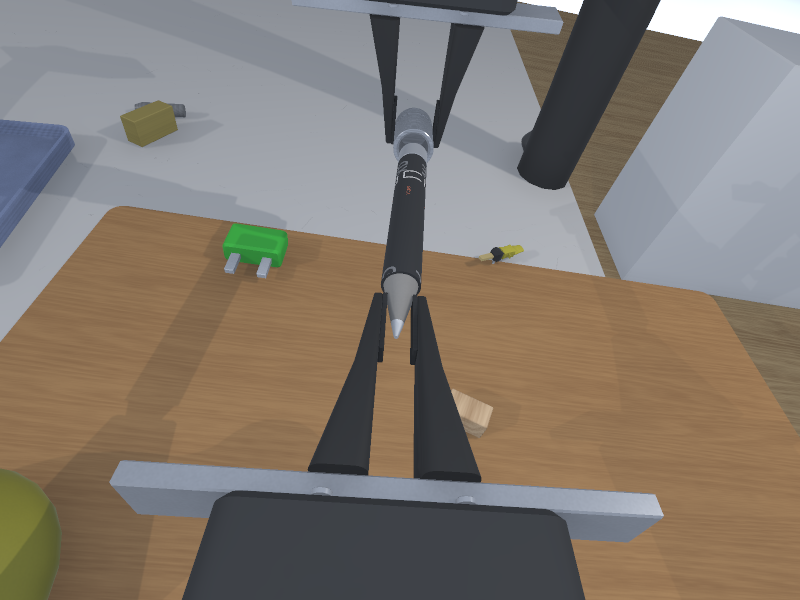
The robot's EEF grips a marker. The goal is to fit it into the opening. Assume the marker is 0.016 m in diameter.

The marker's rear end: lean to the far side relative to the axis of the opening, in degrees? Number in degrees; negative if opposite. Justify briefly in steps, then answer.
Leading end at [413, 155]
50 mm back along its center line: [408, 204]
If it were straight, that would be at [413, 200]
The difference has a component of 4.1 px to the far side
At about 1.82 px/mm, that's 4.1 / 1.82 = 2.3 mm
Its rear end leans asin(2.3 / 50) = 3° that way, so its leading end points to the near side
Answer: 3

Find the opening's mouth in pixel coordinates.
[413, 149]

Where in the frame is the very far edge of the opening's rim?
[413, 163]

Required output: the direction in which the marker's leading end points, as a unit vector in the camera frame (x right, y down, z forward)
[0.07, -0.72, 0.69]

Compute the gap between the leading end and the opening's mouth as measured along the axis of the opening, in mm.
5.7 mm

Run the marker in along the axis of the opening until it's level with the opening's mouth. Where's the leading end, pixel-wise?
[413, 151]

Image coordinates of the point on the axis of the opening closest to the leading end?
[413, 153]
